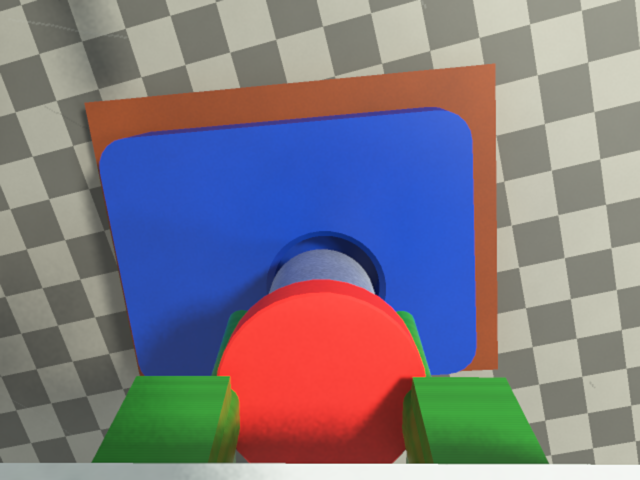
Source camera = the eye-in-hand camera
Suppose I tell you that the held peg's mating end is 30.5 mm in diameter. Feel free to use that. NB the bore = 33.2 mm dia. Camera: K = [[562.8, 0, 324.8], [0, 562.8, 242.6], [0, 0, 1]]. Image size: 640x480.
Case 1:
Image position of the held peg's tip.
[321, 300]
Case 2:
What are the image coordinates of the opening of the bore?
[325, 289]
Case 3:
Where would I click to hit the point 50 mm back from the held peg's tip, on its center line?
[321, 372]
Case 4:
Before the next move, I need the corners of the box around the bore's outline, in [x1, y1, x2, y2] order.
[272, 237, 379, 337]
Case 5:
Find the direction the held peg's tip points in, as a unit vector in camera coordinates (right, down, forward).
[0.00, -0.19, 0.98]
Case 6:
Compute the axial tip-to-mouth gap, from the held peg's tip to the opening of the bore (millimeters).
11 mm
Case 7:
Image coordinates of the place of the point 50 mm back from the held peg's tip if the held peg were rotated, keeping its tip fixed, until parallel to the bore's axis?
[303, 392]
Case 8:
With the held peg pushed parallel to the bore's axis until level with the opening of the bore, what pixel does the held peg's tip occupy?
[324, 287]
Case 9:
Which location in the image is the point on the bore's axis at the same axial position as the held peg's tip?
[323, 302]
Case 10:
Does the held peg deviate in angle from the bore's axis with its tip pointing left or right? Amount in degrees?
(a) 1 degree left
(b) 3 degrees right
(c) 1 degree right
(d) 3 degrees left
d
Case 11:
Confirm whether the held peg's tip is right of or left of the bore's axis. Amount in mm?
Left, 1 mm
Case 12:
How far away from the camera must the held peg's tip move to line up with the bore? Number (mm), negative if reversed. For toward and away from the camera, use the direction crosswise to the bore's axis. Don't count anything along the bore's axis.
0
